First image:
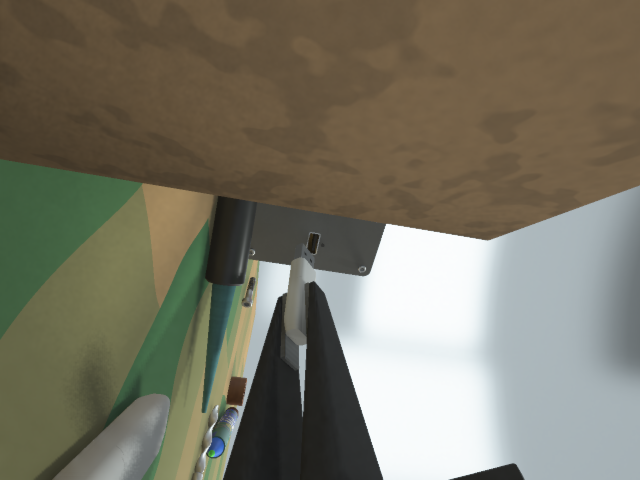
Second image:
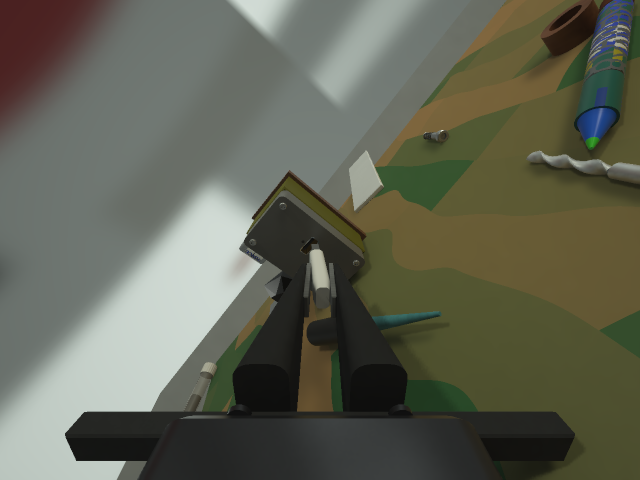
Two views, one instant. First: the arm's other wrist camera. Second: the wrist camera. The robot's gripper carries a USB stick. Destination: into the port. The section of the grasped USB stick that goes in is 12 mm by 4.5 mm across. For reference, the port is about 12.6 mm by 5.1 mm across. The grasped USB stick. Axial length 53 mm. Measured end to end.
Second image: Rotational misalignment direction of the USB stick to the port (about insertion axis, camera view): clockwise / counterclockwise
counterclockwise
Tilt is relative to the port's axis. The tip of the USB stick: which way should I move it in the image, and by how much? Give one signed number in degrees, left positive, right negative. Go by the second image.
-4°
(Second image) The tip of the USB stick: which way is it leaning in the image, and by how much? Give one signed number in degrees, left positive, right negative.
4°
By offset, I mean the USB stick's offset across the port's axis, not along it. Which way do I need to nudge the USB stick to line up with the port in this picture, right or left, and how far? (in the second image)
Left, 3.9 mm
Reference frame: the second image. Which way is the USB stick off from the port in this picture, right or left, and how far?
Right, 3.9 mm
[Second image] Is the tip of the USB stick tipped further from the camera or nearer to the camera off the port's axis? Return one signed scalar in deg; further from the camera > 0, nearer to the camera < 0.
6
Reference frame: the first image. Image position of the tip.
[305, 251]
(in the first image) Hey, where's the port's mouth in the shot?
[312, 243]
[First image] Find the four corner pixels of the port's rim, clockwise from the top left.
[310, 232], [319, 234], [315, 254], [306, 252]
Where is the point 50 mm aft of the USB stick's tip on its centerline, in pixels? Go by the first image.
[298, 331]
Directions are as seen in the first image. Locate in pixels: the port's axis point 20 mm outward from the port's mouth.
[312, 265]
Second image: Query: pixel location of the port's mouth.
[309, 246]
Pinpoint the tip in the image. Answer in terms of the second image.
[315, 252]
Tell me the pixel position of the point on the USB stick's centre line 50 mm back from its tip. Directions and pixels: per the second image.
[322, 295]
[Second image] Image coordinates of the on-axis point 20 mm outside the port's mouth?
[308, 261]
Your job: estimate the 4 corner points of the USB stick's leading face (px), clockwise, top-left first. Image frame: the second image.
[311, 243], [318, 243], [318, 260], [311, 261]
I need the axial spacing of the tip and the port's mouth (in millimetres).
6.5 mm
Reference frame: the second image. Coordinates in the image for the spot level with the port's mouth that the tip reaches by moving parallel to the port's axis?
[315, 247]
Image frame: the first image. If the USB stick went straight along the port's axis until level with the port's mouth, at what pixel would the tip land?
[305, 245]
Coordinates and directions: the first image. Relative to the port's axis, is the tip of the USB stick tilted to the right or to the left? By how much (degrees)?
Right, 1°
